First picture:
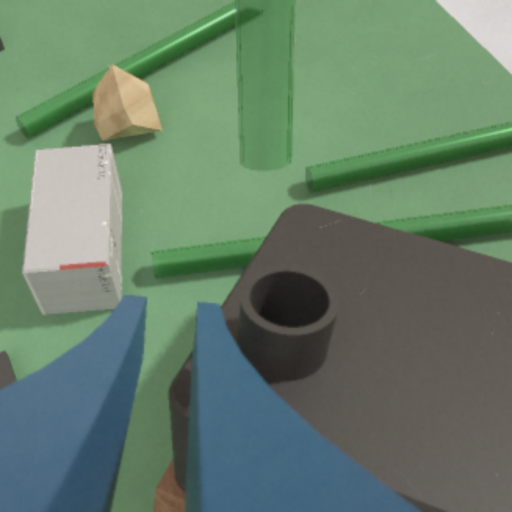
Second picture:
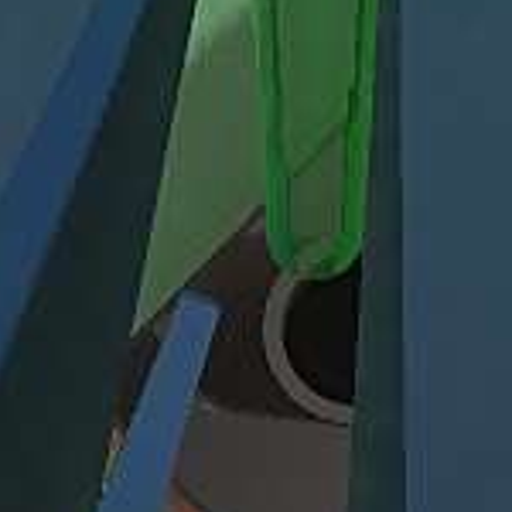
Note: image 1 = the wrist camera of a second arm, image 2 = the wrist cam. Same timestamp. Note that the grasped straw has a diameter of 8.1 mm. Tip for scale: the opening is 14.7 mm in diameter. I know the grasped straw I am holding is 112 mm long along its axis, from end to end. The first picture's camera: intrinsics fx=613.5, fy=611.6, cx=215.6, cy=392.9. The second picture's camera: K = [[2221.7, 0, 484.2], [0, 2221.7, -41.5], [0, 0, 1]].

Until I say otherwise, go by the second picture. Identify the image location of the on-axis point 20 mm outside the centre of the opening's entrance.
[364, 315]

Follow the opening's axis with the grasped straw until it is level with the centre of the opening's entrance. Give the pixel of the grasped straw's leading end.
[313, 258]

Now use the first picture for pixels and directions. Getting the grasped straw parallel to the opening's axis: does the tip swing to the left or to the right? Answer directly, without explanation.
left

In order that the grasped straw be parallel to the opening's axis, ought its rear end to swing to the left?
no

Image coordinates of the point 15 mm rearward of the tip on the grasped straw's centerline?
[265, 53]

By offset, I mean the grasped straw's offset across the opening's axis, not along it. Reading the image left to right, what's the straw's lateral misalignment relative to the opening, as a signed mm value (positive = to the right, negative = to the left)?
-7 mm

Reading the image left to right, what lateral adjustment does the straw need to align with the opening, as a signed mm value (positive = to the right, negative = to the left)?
+7 mm

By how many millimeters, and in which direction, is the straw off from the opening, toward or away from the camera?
4 mm away from the camera

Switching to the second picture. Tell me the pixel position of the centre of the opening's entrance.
[358, 327]

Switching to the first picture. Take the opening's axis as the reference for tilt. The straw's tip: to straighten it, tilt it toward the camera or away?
Away, by 11°.

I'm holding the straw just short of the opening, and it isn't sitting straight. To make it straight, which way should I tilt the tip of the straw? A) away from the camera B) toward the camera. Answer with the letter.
A

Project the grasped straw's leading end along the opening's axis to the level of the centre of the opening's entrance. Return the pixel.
[254, 279]

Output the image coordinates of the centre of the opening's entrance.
[289, 298]

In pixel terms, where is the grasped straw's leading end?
[265, 160]

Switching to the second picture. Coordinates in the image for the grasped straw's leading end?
[314, 234]

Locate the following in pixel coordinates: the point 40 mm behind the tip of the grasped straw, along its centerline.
[315, 57]

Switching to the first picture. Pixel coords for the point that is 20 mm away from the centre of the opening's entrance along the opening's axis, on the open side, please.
[303, 207]

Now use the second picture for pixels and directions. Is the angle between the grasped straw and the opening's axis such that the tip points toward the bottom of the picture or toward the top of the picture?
down

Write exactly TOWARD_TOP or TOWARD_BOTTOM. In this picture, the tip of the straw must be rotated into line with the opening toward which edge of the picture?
TOWARD_TOP
